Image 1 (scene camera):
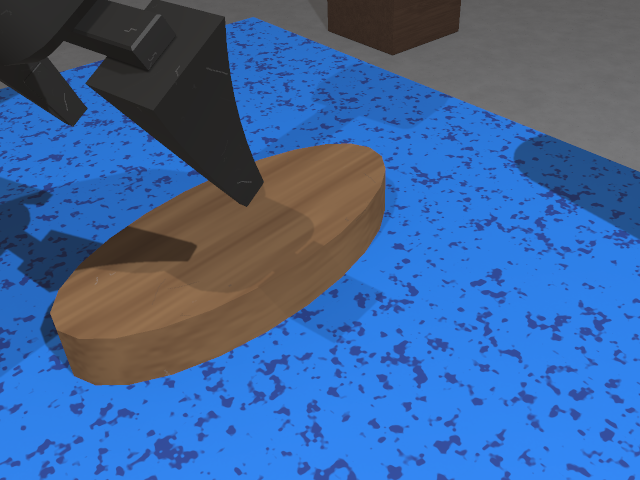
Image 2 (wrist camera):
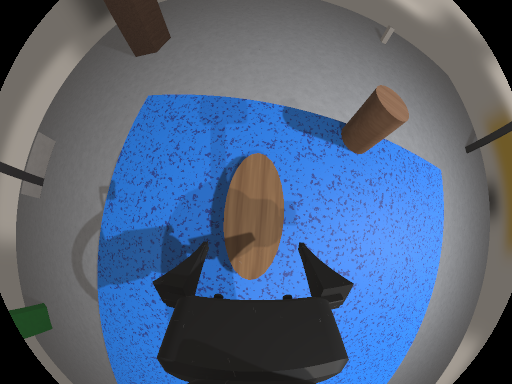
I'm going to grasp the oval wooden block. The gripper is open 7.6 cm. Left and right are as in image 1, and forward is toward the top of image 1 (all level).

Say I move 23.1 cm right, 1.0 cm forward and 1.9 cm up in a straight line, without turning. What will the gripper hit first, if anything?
The cylinder
